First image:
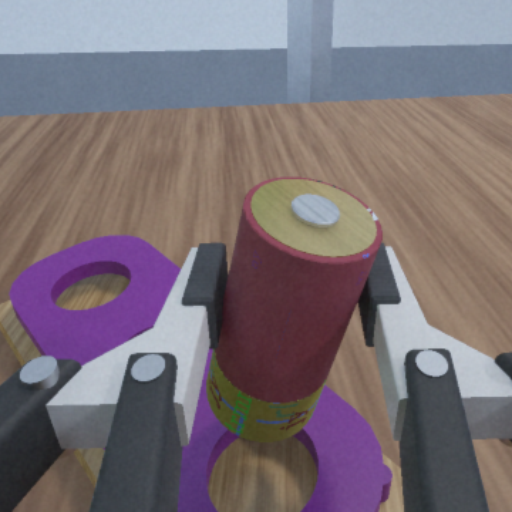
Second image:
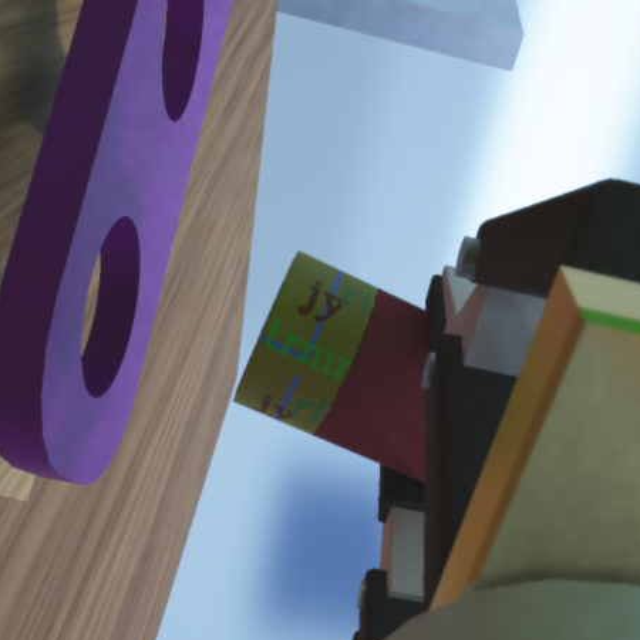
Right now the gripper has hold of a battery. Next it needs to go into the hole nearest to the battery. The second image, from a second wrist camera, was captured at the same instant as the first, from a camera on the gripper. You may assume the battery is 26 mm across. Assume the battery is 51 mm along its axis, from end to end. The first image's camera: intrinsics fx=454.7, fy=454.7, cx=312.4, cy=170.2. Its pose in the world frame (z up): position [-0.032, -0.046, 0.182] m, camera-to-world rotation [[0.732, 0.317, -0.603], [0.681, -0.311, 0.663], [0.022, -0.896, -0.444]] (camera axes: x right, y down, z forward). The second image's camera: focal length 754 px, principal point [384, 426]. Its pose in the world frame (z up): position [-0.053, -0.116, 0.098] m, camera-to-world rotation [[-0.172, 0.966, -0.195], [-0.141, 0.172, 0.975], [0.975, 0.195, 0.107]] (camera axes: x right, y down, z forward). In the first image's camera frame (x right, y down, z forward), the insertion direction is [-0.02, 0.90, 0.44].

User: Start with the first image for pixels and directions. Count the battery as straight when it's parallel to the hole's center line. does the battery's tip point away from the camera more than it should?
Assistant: yes
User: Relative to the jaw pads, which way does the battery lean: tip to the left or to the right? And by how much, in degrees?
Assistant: 13° left
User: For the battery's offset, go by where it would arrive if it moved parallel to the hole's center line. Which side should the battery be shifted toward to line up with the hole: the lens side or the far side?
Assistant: the lens side
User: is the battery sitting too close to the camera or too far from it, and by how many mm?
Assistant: too far from the camera, 4.8 mm
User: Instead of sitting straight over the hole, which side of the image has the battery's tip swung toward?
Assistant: Left
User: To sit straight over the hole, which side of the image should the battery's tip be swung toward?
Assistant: Right
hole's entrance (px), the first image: [263, 465]
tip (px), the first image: [262, 386]
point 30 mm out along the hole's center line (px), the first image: [259, 381]
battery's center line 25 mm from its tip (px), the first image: [285, 310]
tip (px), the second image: [264, 325]
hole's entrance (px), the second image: [113, 308]
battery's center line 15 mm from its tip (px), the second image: [350, 364]
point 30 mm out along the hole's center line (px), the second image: [310, 349]
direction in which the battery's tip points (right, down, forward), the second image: [-0.90, -0.39, -0.19]
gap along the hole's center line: 22.0 mm
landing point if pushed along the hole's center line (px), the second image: [123, 296]
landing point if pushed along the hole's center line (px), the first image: [264, 446]
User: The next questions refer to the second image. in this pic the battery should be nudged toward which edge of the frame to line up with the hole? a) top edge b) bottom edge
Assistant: b
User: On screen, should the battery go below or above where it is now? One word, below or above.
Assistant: below
